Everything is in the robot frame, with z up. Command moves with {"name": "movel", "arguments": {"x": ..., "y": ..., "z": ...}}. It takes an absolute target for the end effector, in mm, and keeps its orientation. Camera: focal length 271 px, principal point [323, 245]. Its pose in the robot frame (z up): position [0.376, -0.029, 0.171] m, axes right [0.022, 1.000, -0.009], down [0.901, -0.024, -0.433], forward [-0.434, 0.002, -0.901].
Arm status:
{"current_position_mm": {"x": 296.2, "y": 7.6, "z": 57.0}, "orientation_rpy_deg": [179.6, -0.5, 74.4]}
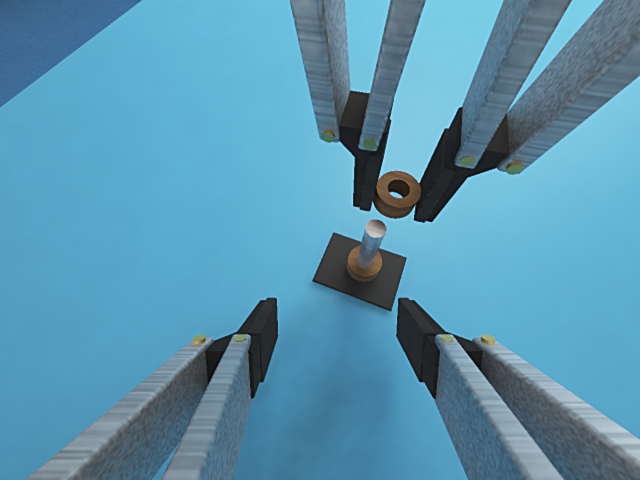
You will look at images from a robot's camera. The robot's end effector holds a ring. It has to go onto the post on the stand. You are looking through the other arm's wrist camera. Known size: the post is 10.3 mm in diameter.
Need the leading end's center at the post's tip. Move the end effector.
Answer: {"name": "movel", "arguments": {"x": 311.7, "y": -2.9, "z": 56.4}}
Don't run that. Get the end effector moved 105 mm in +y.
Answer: {"name": "movel", "arguments": {"x": 296.2, "y": 112.6, "z": 57.0}}
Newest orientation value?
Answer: [179.6, -0.5, 74.4]
